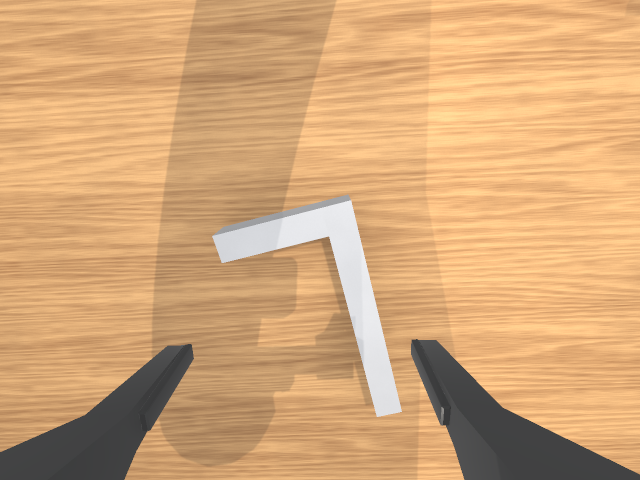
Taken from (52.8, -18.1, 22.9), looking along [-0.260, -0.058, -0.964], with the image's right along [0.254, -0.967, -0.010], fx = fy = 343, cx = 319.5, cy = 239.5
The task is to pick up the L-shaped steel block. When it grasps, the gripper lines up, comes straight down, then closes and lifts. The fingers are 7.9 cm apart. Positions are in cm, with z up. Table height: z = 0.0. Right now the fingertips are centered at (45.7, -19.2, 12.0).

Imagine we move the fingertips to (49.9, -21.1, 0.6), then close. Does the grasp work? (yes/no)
no

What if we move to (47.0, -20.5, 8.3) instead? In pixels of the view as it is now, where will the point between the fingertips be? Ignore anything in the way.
(341, 286)

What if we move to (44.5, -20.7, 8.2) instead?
(331, 332)
